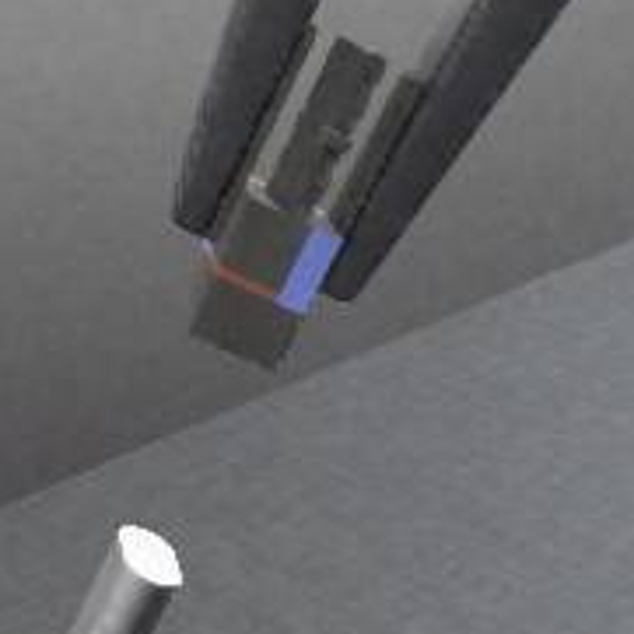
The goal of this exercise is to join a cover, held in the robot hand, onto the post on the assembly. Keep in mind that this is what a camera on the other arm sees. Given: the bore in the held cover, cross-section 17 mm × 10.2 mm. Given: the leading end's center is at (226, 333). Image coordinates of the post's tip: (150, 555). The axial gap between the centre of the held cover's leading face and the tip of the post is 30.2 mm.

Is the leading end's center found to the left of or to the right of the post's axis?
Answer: Left

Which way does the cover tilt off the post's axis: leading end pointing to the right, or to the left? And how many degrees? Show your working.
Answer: Leading end at (226, 333)
30 mm back along its center line: (324, 128)
If it were straight, that would be at (327, 130)
The difference has a component of 3.8 px to the left
At about 7.49 px/mm, that's 3.8 / 7.49 = 0.5 mm
Its tail end leans asin(0.5 / 30) = 1° that way, so its leading end points to the right
=> Right, 1 degree

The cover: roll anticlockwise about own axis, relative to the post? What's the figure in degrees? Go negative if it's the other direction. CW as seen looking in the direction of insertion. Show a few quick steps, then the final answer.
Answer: Across its leading end, its midline runs from (182, 314) to (268, 352)
Matched to the post, that would run from (183, 316) to (267, 350)
So it's rolled about 7° clockwise
=> -7

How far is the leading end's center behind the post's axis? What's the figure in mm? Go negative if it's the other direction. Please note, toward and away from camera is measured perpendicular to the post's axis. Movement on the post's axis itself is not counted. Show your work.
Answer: Leading end at (226, 333), post at (150, 555)
Gap along the axis ≈ 30.2 mm
Pushed straight on, it lands at (138, 509)
Its miss has a component of 35.1 px away from the viewer
Scale that way ≈ 2.59 px/mm
Offset = 35.1 / 2.59 = 13.6 mm
=> 13.6
